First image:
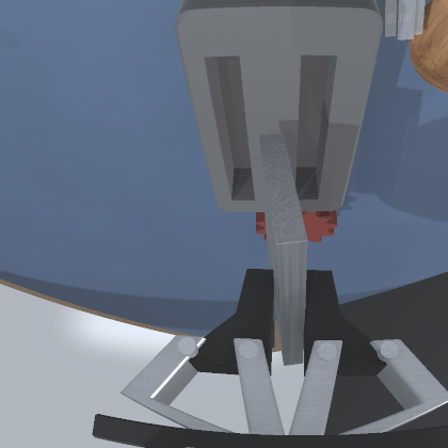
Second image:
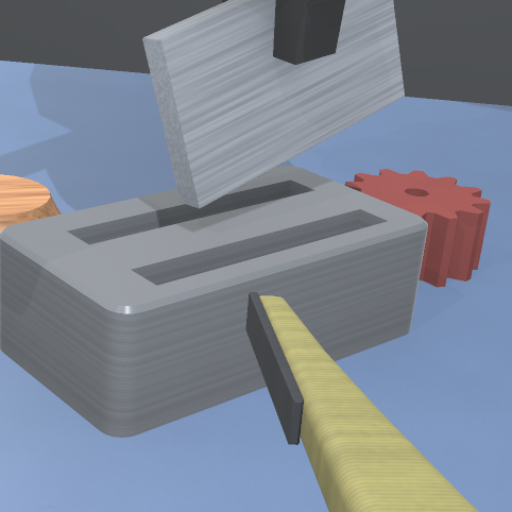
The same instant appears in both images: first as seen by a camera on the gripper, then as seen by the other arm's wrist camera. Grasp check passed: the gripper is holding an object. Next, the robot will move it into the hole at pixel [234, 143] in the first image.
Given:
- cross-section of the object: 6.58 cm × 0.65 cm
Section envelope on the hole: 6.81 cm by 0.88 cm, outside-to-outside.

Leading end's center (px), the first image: [275, 217]
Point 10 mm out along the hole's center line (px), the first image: [232, 170]
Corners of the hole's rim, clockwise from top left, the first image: [203, 57], [239, 55], [255, 200], [231, 200]
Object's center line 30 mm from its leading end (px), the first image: [288, 296]
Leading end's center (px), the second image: [298, 147]
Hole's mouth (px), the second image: [268, 243]
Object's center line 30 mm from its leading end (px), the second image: [276, 20]
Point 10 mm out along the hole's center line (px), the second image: [272, 200]
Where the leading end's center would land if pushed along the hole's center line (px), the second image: [291, 210]
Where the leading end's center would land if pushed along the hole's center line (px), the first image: [275, 177]
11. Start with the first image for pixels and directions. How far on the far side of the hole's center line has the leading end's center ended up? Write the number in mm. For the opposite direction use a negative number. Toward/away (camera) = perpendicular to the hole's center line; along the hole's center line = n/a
18
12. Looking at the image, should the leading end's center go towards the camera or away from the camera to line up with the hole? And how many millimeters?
Towards, 18 mm
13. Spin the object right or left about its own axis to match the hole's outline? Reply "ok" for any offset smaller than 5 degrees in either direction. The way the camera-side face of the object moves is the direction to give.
ok
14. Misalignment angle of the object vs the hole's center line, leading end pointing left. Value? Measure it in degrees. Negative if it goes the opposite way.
6
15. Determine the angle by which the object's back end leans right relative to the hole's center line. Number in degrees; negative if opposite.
6
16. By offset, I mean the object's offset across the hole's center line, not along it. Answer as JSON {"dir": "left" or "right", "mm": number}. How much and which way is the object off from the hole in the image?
{"dir": "right", "mm": 14}
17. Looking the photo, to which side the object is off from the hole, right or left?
Right
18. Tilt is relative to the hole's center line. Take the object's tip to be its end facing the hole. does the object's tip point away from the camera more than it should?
yes
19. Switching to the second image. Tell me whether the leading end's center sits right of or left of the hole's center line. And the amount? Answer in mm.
Right, 4 mm
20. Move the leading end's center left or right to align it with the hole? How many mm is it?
Left, 4 mm
